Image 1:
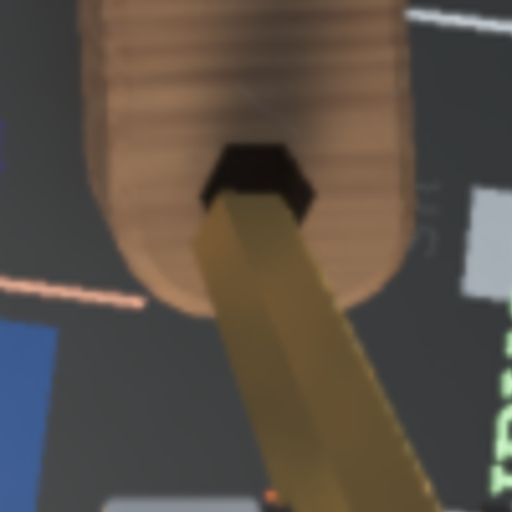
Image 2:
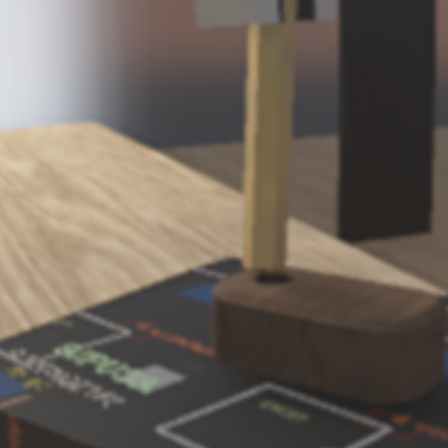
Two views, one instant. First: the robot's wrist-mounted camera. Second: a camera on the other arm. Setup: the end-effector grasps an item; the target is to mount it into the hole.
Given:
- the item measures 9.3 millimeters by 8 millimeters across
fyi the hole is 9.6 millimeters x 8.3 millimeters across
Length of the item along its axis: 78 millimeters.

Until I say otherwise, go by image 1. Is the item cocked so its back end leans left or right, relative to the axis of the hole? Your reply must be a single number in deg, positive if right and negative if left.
-5
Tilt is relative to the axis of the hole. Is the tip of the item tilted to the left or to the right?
The tip is tilted to the right.
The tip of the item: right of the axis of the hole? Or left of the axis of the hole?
left
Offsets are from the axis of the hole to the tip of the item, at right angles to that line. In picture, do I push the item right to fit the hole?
Yes
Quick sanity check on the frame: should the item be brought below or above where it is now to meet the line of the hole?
Above
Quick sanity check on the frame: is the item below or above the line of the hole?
Below
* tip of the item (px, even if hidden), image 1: (249, 242)
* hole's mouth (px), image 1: (257, 196)
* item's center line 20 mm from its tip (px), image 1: (296, 354)
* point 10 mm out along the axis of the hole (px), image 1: (290, 243)
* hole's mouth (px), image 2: (273, 278)
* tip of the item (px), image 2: (264, 267)
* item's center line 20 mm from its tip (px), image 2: (267, 172)
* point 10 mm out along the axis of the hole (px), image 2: (273, 231)
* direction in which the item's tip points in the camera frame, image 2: [-0.03, 0.99, 0.15]
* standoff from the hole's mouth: 1 mm
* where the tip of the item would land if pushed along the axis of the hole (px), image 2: (264, 274)
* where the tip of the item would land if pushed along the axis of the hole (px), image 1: (244, 235)
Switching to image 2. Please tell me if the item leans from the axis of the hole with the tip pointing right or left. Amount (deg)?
2 deg left
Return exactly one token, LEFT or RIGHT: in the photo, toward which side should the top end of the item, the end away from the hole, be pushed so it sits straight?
LEFT
